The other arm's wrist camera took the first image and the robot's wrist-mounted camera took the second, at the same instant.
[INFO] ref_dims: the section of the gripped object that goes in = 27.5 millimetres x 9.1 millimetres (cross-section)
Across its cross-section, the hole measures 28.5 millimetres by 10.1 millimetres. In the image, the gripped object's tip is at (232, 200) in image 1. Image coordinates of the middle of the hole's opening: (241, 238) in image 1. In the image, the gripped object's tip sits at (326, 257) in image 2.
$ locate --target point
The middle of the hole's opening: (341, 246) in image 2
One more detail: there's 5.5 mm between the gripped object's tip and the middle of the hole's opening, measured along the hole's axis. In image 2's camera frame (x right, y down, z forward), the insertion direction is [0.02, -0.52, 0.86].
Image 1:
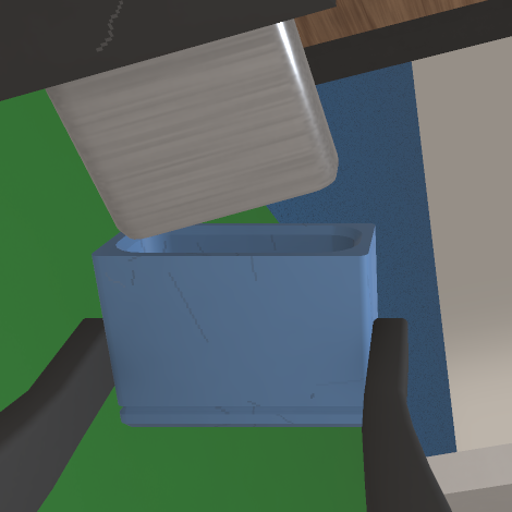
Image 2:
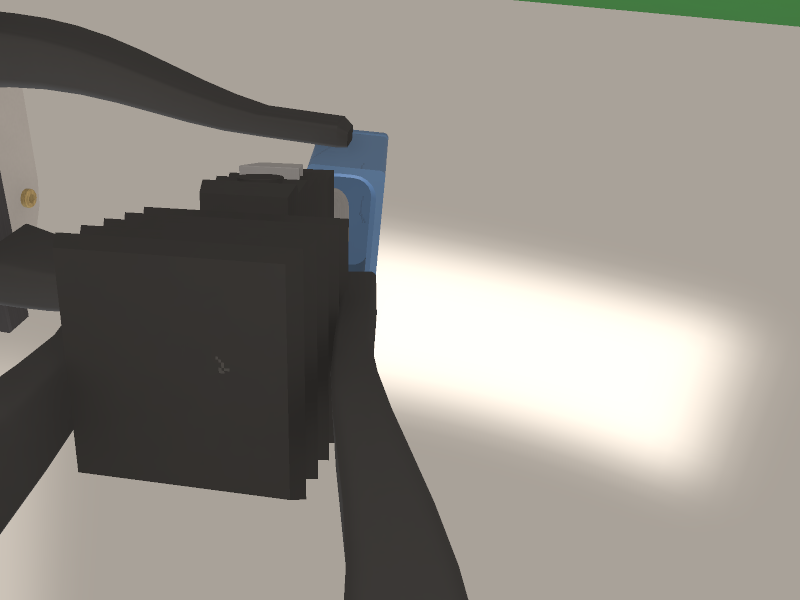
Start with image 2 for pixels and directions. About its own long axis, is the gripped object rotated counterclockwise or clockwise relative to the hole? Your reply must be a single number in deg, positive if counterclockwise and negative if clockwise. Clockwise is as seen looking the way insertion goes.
6

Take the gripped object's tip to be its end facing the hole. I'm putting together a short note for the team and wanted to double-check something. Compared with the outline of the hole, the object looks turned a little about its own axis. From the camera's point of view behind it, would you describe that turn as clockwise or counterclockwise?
Counterclockwise

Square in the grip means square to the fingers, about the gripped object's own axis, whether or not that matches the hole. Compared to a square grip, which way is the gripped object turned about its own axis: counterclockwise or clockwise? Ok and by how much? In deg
Clockwise, 1°

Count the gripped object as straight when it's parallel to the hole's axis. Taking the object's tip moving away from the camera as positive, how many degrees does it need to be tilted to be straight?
-12°

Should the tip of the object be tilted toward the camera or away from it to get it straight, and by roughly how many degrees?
Toward the camera, 12°

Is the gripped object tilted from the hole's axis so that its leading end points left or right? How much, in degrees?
Right, 13°

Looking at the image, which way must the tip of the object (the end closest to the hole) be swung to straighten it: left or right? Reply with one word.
left

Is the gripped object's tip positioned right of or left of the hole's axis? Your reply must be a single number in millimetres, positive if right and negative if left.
-2

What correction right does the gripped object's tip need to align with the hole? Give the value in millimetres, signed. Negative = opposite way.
2
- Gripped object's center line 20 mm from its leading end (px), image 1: (164, 34)
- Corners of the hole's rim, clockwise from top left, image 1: (115, 250), (143, 227), (356, 227), (349, 250)
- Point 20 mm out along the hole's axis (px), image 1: (225, 73)
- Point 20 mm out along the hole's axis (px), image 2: (332, 297)
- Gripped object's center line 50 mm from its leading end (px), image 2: (216, 342)
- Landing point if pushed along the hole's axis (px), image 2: (329, 245)
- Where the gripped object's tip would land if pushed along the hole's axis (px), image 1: (237, 243)
